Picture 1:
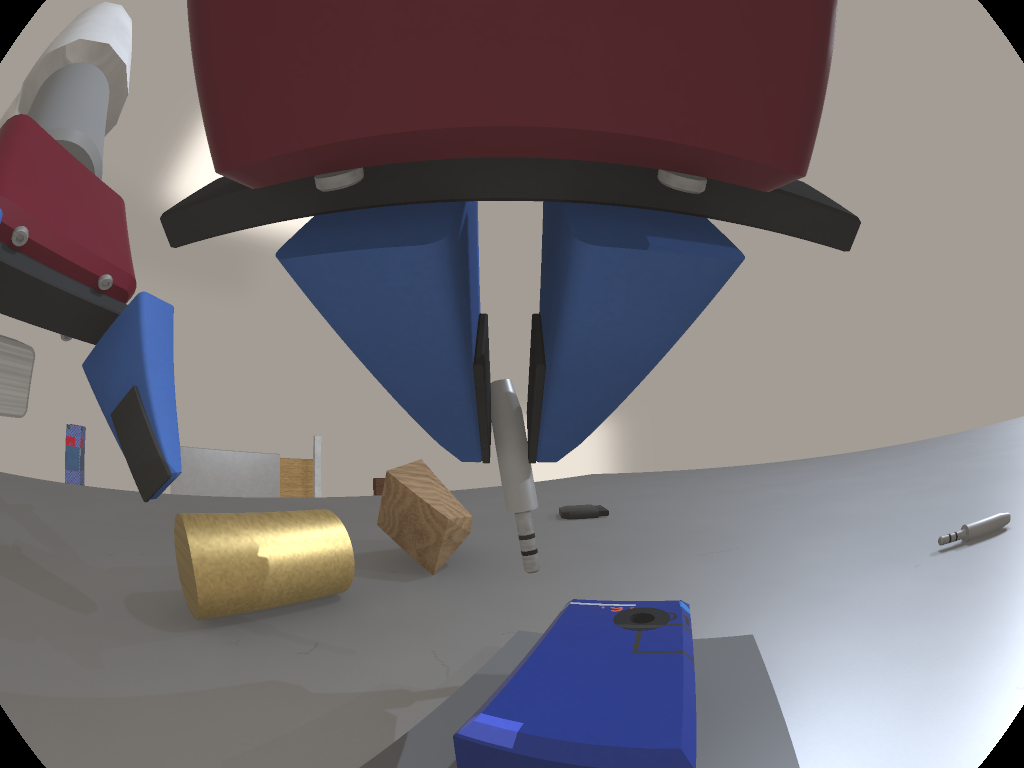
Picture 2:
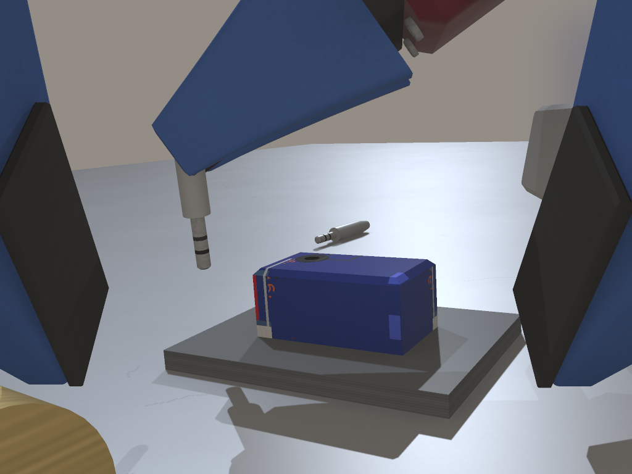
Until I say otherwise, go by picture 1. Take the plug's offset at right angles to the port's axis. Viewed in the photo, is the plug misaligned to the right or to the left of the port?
Left
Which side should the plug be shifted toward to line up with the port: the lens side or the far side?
the lens side
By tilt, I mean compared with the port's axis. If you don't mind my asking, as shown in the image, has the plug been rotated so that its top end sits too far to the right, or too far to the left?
Its top end sits 8° too far to the left.
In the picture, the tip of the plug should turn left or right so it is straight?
left
